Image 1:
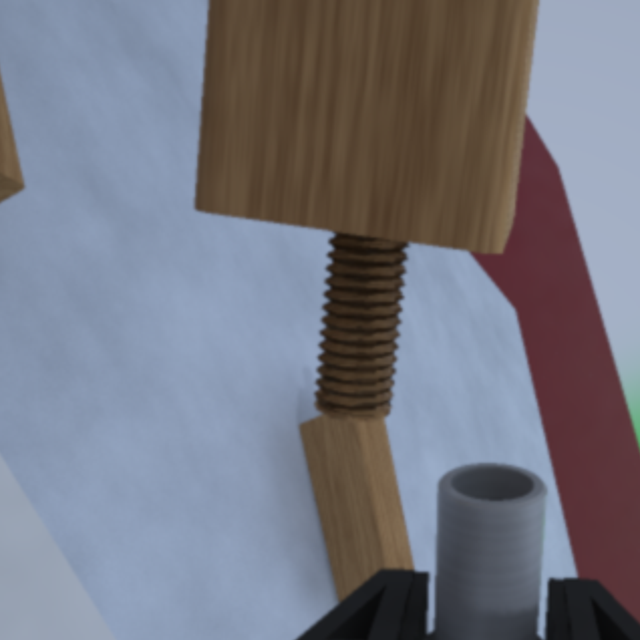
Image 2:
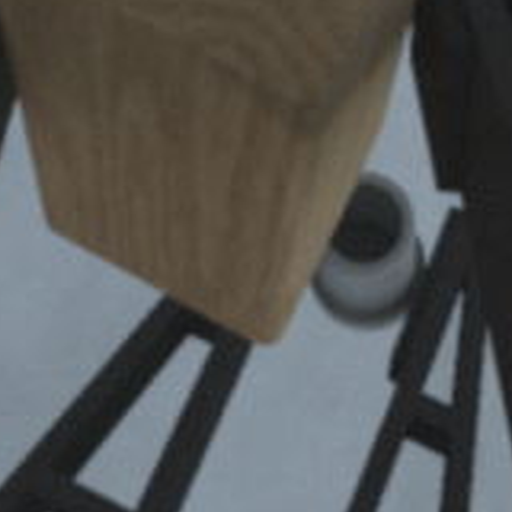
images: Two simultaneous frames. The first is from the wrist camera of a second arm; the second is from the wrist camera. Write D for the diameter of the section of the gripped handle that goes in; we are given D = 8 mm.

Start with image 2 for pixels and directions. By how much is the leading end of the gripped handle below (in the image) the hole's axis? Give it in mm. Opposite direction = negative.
1.0
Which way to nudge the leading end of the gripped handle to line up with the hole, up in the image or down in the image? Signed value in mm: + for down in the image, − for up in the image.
-1.0
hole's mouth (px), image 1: [492, 483]
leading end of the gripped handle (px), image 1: [352, 410]
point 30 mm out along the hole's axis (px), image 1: [504, 212]
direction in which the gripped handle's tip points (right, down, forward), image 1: [-0.13, 0.94, 0.31]
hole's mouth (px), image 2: [363, 222]
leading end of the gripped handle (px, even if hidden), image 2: [215, 212]
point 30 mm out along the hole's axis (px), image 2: [359, 154]
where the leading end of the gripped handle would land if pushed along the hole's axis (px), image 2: [223, 233]
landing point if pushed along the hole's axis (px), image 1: [353, 506]
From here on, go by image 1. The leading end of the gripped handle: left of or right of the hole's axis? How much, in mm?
15.0 mm left
